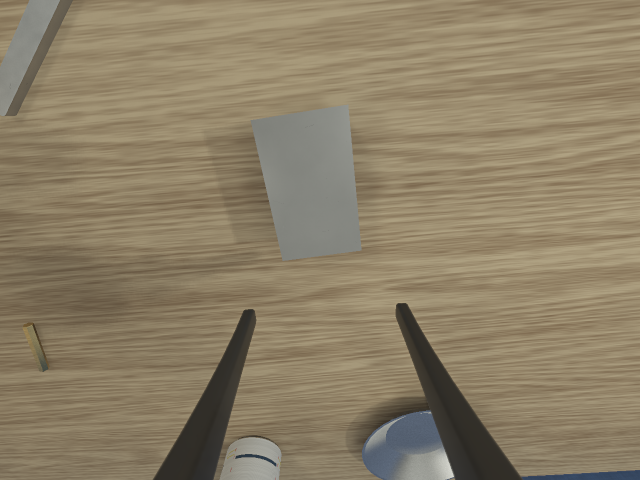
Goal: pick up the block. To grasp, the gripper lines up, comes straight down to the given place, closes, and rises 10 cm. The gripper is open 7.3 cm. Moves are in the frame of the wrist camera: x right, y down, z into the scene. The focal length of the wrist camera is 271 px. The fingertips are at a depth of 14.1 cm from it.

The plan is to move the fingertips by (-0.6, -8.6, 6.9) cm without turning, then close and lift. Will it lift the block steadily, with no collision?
Yes.

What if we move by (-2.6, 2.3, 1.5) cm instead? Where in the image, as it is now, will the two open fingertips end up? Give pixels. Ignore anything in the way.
(217, 348) and (344, 343)

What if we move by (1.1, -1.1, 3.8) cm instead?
(286, 283) and (396, 278)

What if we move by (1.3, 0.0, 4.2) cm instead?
(290, 298) and (398, 293)

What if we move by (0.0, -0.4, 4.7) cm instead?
(271, 291) and (376, 287)

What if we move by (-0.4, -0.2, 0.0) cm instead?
(247, 312) and (387, 307)

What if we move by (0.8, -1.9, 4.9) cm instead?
(283, 269) and (387, 265)

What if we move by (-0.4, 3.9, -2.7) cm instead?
(231, 426) and (404, 420)
